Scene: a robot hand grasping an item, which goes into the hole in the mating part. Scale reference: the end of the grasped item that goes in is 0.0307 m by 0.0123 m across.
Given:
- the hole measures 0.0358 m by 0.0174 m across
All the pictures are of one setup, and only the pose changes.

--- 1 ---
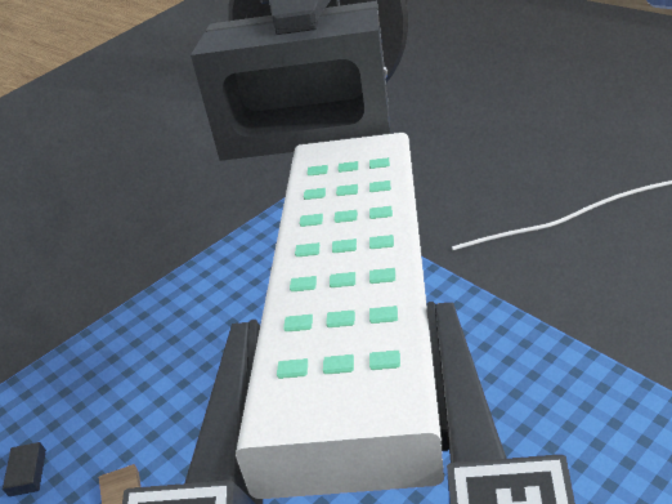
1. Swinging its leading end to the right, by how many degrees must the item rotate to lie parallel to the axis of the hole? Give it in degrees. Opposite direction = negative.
0
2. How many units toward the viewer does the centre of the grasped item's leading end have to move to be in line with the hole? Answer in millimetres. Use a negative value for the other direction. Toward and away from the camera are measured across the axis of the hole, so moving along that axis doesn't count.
+13.3
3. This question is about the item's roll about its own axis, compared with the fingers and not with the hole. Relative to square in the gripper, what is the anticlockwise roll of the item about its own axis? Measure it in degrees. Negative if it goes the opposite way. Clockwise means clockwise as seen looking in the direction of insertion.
0
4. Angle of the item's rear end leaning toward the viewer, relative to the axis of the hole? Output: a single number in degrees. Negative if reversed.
0
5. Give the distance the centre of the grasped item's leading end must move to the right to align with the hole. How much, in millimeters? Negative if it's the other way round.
-17.5

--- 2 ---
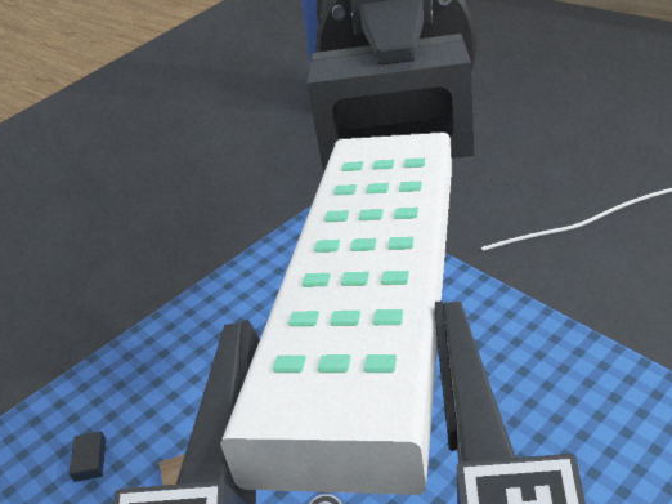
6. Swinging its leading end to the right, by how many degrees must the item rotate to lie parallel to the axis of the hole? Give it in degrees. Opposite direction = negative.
-7
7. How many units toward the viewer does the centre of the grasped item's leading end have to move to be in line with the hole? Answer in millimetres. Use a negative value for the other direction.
-0.8
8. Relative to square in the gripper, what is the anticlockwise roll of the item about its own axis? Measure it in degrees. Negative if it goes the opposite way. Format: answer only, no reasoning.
0
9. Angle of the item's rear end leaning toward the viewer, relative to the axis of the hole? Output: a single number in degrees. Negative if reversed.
0
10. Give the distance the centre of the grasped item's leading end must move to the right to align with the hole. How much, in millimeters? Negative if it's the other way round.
+0.7

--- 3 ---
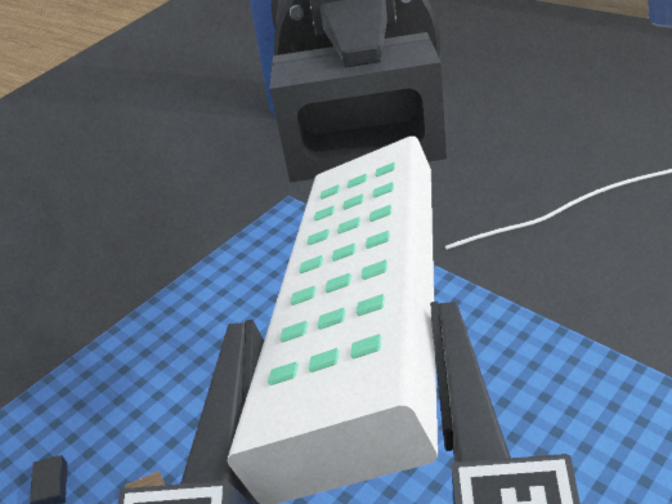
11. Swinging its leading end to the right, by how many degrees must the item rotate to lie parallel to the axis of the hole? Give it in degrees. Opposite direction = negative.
-7
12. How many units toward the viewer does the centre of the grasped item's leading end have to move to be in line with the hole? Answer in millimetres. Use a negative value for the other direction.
+7.6
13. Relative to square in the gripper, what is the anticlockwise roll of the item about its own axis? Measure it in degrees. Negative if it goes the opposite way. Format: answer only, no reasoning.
+17
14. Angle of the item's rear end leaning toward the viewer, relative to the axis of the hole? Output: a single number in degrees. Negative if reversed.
+5
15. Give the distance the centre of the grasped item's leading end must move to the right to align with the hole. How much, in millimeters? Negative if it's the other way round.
-0.5

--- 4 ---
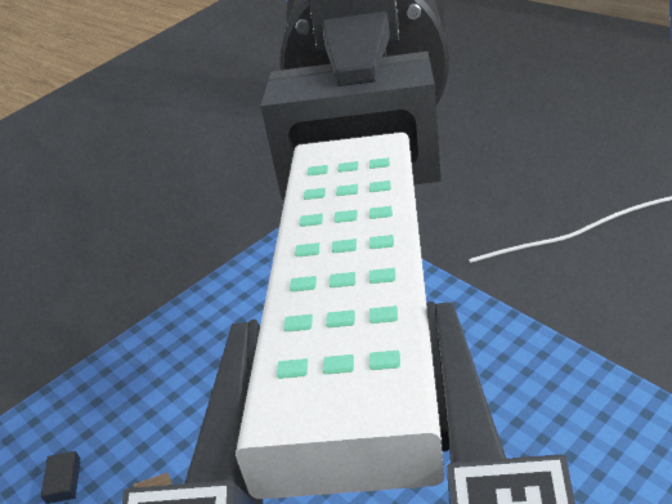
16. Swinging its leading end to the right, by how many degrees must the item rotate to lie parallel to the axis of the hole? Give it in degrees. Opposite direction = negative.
0
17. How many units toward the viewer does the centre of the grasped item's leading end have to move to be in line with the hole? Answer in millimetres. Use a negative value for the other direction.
0.0
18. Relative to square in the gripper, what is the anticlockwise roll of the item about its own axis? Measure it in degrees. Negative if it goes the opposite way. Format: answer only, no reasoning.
0
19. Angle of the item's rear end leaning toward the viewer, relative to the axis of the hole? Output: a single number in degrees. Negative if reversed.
0
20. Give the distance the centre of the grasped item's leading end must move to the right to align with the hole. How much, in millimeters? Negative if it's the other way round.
0.0

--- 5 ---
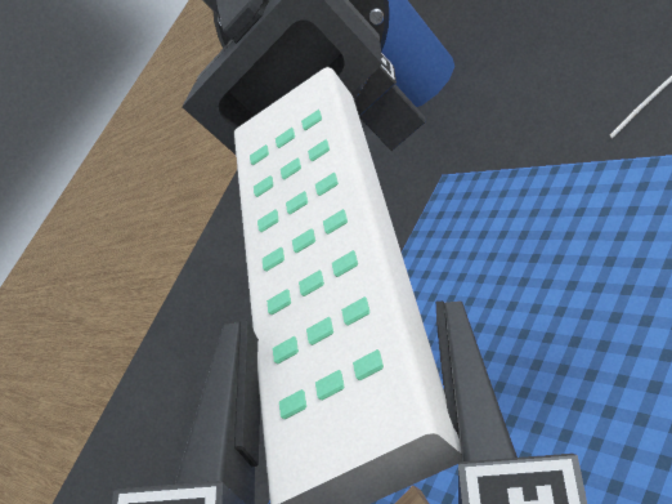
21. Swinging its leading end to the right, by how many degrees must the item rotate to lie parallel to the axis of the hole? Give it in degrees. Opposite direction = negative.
+12
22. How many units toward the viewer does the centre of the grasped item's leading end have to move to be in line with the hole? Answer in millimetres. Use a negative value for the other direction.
+2.7
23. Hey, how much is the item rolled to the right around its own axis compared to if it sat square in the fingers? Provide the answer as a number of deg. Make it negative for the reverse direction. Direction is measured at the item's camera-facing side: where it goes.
-24
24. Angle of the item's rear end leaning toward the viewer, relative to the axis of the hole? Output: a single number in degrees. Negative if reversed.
-9
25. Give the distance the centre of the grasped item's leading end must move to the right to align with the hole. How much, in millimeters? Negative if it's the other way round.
-4.9
